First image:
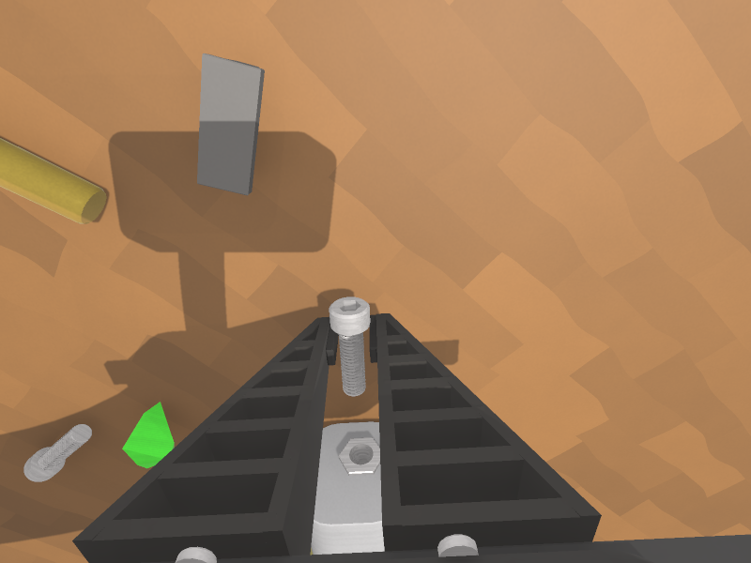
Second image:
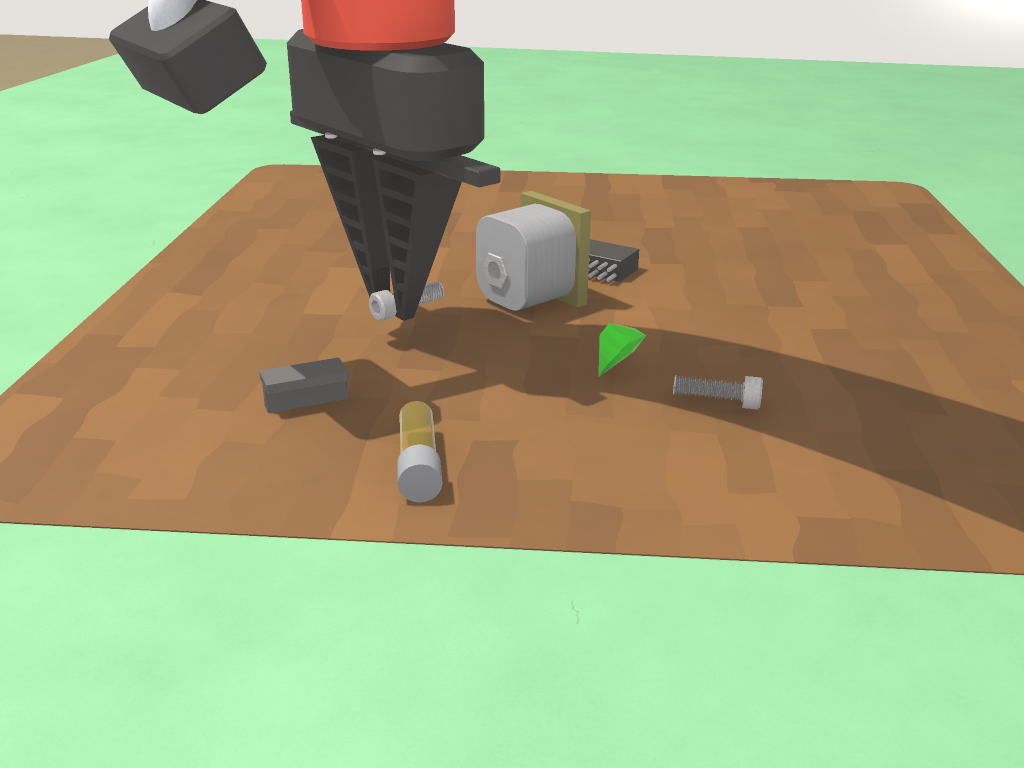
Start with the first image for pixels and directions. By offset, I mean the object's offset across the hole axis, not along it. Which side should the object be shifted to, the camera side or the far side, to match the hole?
The camera side, 1.3 mm.
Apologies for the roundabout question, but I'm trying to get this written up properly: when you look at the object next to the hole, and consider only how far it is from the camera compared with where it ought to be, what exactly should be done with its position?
Move it closer to the camera
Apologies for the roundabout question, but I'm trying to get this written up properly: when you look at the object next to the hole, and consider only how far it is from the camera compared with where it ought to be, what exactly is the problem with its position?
It's too far from the camera
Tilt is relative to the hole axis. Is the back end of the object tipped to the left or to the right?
right
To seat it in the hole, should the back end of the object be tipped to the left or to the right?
left
